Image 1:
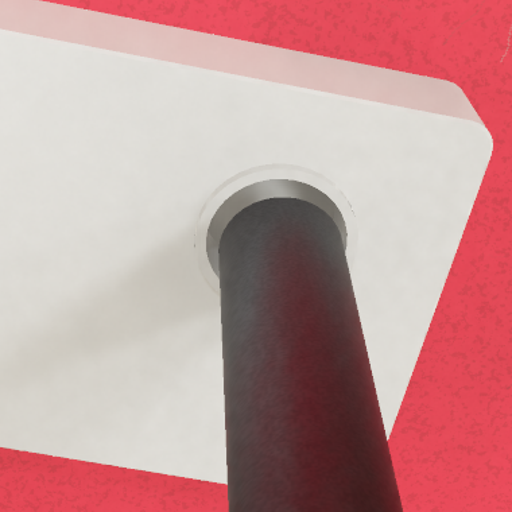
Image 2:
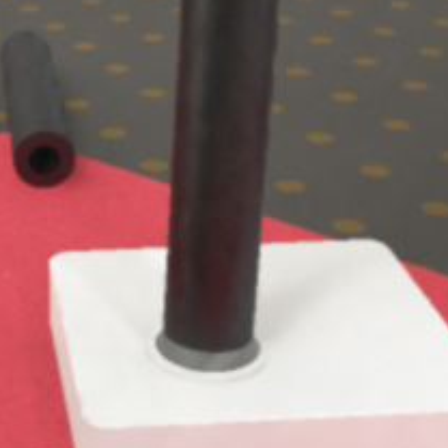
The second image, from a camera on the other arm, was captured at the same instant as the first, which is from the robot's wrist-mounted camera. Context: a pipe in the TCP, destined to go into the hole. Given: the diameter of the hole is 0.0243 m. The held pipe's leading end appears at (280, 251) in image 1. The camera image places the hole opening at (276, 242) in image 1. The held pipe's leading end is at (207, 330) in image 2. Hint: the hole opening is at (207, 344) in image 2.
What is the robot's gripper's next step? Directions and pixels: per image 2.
Tilt the pipe's rear end 2 degrees to the near side, pivoting on its tip. Then slide it straight in.
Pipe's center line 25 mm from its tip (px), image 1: (291, 338)
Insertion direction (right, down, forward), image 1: [0.00, -0.42, 0.91]
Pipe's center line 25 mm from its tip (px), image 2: (214, 231)
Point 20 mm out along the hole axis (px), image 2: (210, 267)
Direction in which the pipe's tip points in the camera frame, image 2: [-0.01, 0.95, 0.32]
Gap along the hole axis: 4.1 mm
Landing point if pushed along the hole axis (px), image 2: (207, 346)
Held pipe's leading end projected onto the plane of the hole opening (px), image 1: (278, 239)
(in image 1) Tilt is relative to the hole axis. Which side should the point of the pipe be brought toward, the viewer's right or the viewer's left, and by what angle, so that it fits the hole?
The viewer's left, 2°
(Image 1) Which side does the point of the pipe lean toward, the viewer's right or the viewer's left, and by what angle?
The viewer's right, 2°
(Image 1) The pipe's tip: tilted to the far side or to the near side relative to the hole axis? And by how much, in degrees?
1 degree to the near side
